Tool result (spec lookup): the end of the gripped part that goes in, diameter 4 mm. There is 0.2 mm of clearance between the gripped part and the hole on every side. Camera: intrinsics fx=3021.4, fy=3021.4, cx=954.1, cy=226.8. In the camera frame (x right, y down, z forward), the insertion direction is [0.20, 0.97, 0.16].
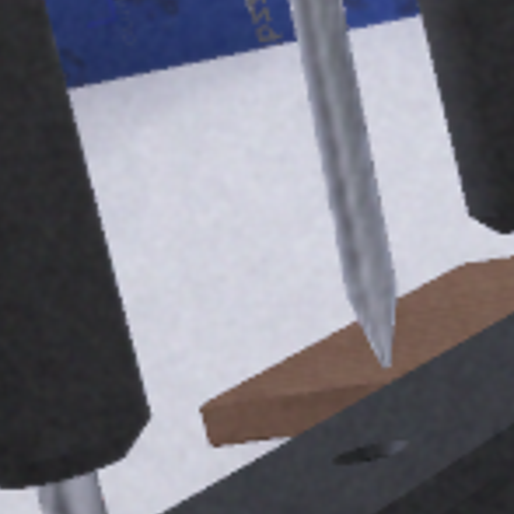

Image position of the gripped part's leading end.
(386, 367)

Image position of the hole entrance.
(369, 452)

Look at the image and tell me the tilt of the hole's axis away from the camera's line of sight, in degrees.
78.8°

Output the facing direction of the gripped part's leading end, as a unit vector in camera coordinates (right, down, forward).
[0.20, 0.98, -0.06]

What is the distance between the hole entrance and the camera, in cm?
23.8 cm

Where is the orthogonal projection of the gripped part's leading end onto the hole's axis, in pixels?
(351, 378)

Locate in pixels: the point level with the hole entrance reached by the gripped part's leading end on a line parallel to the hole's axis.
(404, 441)

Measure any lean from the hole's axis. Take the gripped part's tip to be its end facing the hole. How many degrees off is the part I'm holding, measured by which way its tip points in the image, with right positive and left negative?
-2.8°

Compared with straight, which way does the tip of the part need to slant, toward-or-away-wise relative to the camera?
Away from the camera

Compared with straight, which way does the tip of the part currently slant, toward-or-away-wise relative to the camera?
Toward the camera

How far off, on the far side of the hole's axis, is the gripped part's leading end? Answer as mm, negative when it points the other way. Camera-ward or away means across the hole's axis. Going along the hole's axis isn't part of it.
0.9

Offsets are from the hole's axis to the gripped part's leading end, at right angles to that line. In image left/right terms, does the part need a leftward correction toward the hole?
Yes

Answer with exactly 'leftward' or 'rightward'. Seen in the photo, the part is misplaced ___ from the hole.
rightward

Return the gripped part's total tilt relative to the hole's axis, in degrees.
12.8°
